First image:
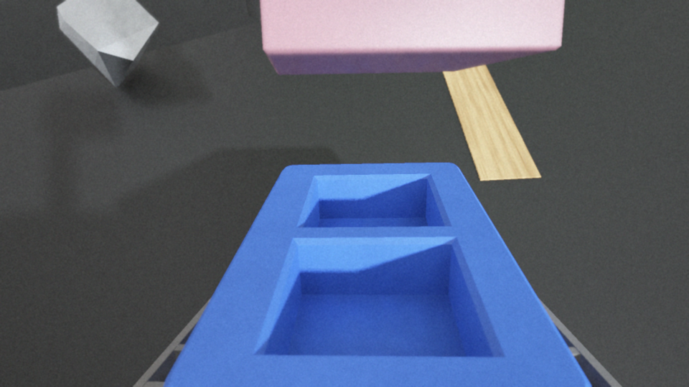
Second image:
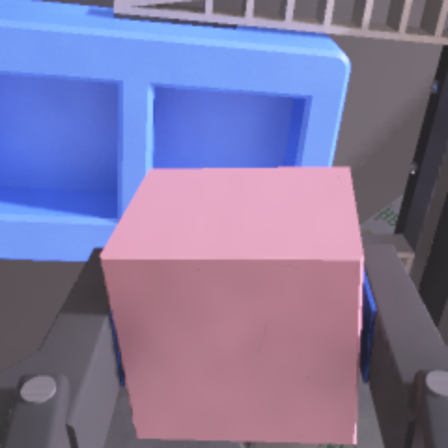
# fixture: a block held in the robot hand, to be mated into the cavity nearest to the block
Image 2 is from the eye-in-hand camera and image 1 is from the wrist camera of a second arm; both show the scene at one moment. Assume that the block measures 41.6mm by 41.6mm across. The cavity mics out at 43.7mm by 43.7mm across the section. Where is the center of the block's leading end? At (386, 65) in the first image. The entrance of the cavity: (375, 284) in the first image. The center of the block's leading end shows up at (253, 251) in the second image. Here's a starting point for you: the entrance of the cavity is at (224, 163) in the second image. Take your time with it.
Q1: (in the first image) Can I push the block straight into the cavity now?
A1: No. Tilt the block's back end 10.4° to the near side, pivoting on its leading end. Roll it 9.4° clockwise, as seen from its back end. Shift the block 2.5 mm left and 3.3 mm to the far side. Then guide it straight in.
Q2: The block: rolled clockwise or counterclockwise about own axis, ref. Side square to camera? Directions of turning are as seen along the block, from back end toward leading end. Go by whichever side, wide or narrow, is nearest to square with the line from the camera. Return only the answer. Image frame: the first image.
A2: Counterclockwise
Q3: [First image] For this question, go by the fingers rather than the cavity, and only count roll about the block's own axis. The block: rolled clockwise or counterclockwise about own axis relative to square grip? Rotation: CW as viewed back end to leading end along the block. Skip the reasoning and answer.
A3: Counterclockwise
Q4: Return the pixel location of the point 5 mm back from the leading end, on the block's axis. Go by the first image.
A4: (386, 36)
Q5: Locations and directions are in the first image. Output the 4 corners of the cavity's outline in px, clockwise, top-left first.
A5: (297, 240), (452, 239), (494, 351), (262, 349)
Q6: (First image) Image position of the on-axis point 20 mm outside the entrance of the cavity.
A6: (374, 206)
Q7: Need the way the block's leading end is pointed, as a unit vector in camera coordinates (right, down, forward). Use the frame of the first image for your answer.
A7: [0.02, 0.98, 0.21]
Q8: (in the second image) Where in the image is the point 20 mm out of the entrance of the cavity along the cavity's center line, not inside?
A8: (229, 195)
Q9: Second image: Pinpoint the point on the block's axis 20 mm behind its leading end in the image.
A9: (244, 308)
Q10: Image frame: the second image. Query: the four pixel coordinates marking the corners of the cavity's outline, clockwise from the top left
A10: (153, 88), (306, 100), (286, 228), (148, 222)
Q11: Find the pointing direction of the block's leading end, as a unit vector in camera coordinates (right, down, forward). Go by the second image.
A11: [0.07, -0.45, 0.89]
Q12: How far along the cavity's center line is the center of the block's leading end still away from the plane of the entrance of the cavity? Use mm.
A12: 50.1 mm
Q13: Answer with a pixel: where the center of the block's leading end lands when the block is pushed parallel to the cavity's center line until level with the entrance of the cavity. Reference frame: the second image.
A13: (236, 157)
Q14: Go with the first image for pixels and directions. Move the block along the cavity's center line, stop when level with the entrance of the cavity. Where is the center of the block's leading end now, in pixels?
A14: (385, 292)
